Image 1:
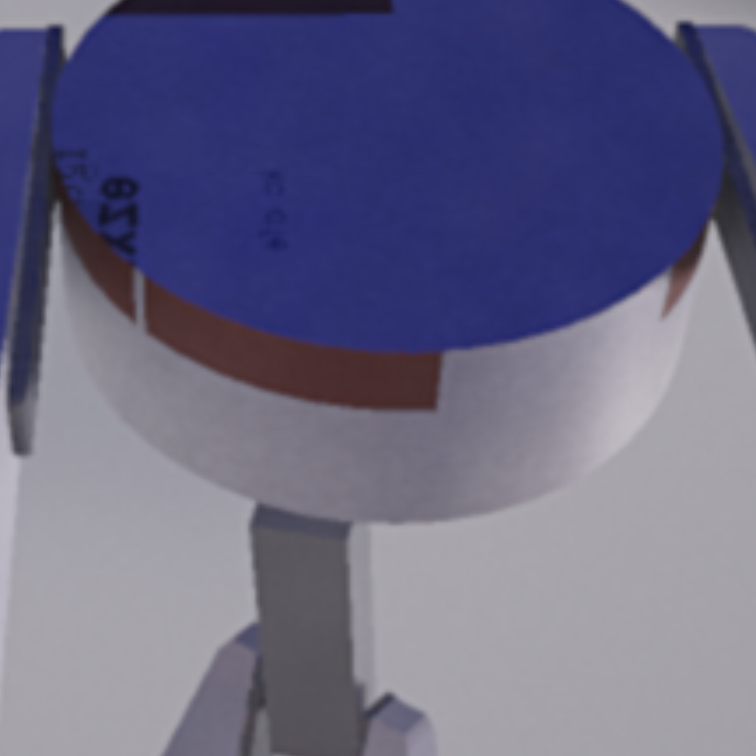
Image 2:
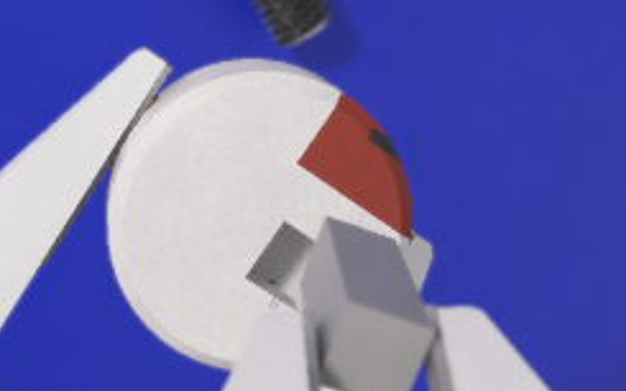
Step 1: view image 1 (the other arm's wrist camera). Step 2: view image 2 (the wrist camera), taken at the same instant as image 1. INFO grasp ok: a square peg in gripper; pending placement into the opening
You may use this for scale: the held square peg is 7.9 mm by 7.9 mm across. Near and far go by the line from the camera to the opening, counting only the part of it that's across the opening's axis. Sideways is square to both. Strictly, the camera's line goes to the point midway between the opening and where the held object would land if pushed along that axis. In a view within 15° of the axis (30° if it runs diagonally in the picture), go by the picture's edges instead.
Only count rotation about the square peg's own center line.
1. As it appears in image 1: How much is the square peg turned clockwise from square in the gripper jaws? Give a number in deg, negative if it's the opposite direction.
-21
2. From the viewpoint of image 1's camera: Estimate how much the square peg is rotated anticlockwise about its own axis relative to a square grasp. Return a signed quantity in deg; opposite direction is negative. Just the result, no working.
21
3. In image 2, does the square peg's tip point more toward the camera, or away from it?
Away
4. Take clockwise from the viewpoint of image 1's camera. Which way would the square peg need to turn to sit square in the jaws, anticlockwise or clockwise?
Clockwise
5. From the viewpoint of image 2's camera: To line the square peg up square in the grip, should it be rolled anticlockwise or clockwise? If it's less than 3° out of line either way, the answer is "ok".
Anticlockwise
